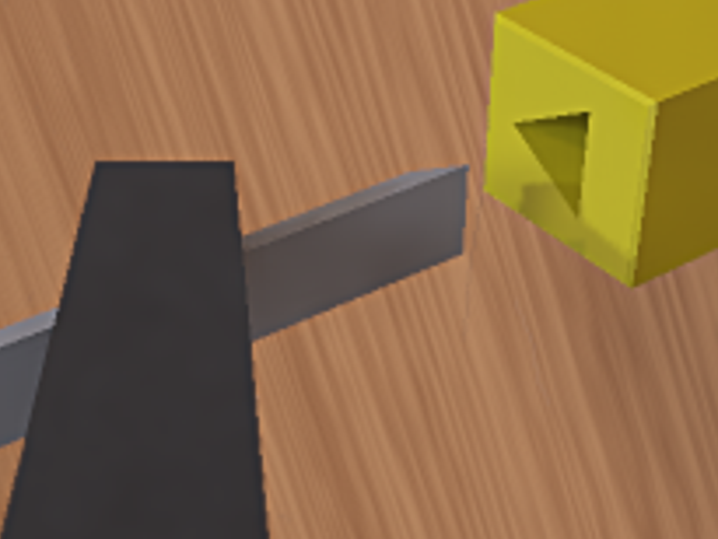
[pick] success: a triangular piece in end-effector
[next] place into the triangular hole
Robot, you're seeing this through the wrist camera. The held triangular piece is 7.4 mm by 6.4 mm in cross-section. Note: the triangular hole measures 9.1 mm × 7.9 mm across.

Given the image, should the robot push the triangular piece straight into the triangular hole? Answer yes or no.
Yes. It's lined up and straight, so guide it straight in.
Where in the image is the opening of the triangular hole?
(559, 151)
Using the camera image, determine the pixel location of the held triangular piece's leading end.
(446, 197)
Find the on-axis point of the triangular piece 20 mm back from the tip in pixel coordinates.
(208, 291)
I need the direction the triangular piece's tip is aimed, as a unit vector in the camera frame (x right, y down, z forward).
[0.82, -0.37, 0.43]
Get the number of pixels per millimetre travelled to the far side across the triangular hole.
8.4
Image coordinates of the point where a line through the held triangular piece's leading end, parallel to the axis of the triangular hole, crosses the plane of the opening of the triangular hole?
(558, 151)
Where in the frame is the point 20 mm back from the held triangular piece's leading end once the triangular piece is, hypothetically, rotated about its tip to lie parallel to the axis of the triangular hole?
(209, 294)
